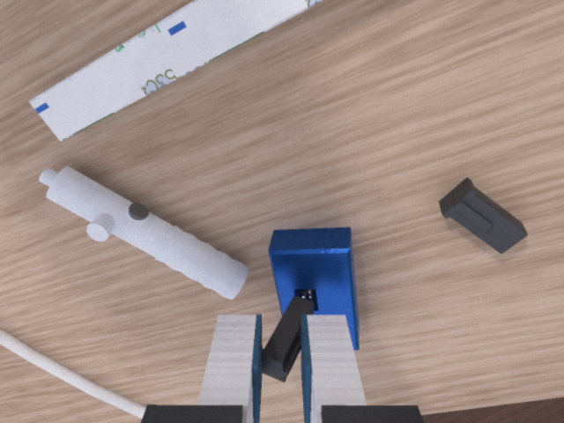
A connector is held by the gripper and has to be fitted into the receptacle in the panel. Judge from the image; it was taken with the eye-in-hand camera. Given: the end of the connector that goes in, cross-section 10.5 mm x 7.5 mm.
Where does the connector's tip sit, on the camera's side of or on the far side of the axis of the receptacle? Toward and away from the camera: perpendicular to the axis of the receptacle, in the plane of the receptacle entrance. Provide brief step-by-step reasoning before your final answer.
Tip at [304, 307], receptacle at [306, 300]
Gap along the axis ≈ 5.4 mm
Pushed straight in, it lands at [305, 296]
Its miss has a component of 4.1 px towards the camera
Scale that way ≈ 2.01 px/mm
Offset = 4.1 / 2.01 = 2.0 mm
So: camera's side
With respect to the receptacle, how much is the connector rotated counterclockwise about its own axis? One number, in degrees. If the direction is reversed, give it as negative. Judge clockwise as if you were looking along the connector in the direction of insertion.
-8
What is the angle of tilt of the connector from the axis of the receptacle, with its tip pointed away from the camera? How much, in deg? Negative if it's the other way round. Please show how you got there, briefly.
If it were straight, the connector would be seen about 46° from end-on
It's seen about 58° from end-on
Its rear end leans 58 - 46 = 12° away from the camera, so its tip points towards the camera
So: -12
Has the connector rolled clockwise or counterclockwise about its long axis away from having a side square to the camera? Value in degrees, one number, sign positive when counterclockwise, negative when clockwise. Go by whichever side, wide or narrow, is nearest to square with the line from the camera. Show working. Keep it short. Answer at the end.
Across its tip, its midline runs from [294, 303] to [314, 310]
Square to the camera, that would run from [294, 301] to [313, 312]
So it's rolled about 17° counterclockwise
So: +17
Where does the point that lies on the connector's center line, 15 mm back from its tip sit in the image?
[285, 342]
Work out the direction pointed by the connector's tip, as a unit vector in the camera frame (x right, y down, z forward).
[0.44, -0.62, 0.65]
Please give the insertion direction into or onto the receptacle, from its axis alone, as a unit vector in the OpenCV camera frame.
[0.16, -0.54, 0.83]
